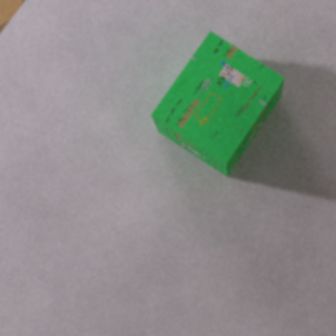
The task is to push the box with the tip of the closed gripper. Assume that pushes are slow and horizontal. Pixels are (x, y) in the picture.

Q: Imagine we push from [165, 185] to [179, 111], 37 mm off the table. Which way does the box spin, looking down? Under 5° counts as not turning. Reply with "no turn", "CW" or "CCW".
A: CW
